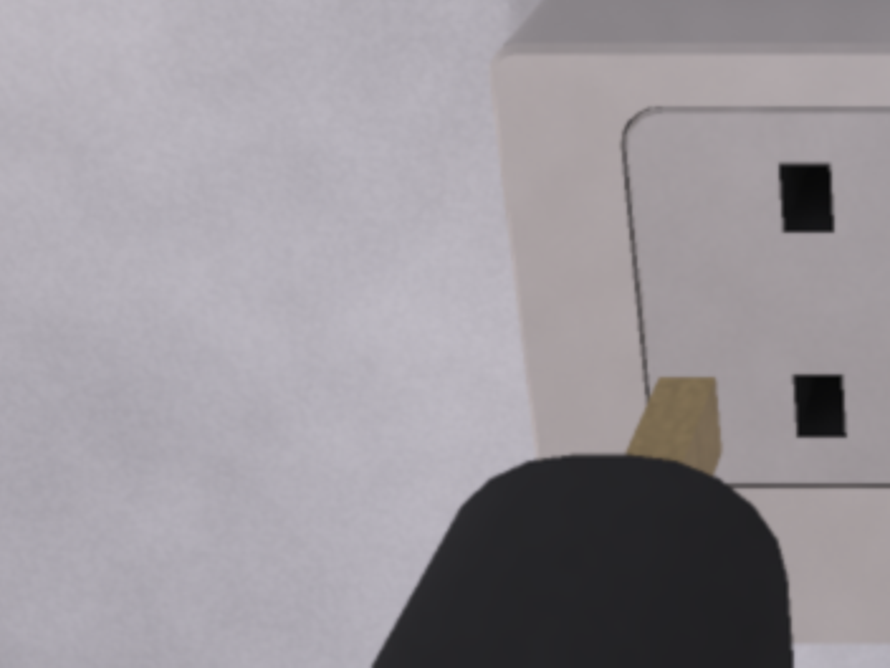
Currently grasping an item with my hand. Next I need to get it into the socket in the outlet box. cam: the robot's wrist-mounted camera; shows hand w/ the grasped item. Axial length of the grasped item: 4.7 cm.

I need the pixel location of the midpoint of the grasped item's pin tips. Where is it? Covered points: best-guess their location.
[704, 537]
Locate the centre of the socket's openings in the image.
[813, 304]
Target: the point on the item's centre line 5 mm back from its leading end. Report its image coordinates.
[685, 591]
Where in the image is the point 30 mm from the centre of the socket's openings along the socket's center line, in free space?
[735, 551]
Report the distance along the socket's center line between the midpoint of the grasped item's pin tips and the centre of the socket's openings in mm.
30 mm
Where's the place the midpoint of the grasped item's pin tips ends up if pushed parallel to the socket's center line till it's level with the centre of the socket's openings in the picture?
[789, 291]
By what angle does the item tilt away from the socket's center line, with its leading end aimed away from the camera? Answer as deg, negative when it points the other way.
0
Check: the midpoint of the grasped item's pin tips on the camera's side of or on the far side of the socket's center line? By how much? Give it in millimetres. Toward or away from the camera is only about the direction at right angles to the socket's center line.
1 mm to the camera's side
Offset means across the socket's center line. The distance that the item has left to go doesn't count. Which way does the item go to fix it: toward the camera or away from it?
Away from the camera, 1 mm.
